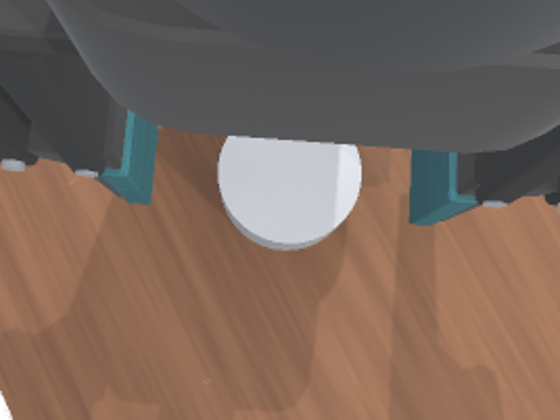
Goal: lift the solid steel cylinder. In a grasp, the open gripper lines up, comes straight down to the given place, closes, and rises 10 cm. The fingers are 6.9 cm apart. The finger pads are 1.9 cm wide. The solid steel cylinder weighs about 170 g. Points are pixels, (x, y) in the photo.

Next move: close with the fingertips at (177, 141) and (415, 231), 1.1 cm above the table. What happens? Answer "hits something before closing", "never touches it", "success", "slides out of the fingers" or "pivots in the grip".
success
